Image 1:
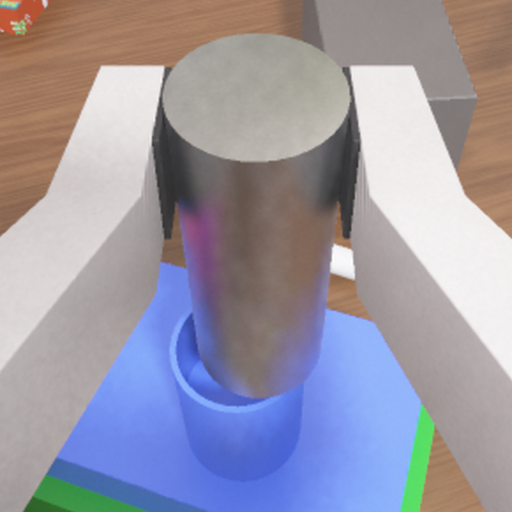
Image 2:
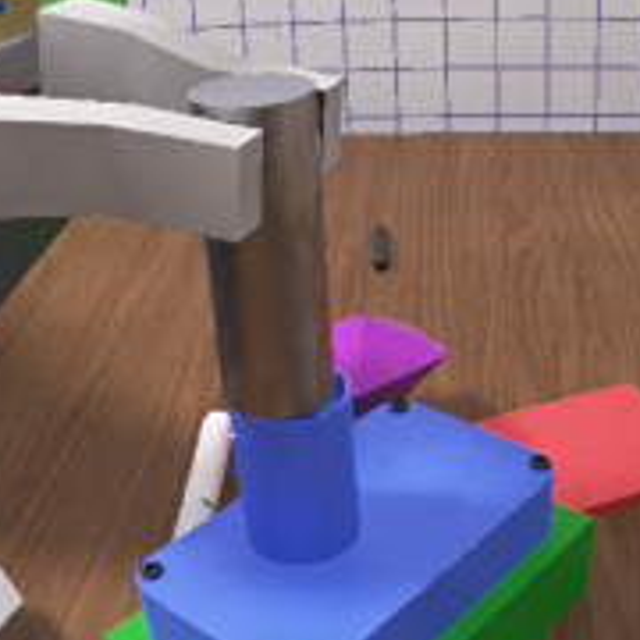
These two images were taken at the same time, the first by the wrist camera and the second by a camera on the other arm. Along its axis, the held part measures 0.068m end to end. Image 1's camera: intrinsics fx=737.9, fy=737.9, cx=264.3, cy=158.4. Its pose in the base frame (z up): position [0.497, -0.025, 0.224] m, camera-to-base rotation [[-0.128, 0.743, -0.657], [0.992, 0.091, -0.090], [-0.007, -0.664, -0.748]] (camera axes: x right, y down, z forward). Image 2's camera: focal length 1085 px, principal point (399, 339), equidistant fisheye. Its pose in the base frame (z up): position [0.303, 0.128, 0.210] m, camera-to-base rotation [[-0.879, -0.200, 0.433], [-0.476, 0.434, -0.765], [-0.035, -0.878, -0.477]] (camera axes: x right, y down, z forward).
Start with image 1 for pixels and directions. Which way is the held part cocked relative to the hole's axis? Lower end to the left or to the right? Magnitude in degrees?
0.4 degrees left
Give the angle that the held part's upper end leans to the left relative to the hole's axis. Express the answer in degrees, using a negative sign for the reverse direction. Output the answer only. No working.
-0.4
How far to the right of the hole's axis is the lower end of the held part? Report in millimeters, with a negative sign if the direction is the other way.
4.5
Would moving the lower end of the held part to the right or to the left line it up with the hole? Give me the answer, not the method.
left
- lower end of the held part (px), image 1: (259, 338)
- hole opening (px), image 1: (238, 346)
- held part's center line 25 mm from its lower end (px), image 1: (258, 269)
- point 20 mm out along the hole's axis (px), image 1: (234, 294)
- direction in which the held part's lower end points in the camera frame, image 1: [0.00, 0.67, 0.74]
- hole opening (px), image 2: (288, 390)
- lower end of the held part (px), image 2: (279, 388)
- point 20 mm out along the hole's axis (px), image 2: (281, 311)
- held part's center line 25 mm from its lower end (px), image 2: (269, 286)
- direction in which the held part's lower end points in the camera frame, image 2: [0.03, 0.87, 0.48]
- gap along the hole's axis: 3.0 mm
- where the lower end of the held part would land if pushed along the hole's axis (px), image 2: (280, 400)
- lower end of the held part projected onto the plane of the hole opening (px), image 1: (259, 345)
